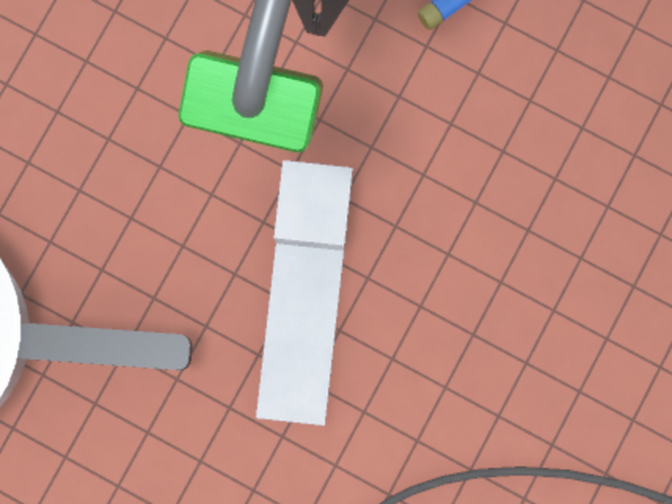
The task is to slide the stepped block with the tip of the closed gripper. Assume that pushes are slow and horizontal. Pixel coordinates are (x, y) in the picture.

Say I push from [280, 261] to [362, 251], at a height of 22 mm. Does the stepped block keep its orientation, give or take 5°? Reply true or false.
true
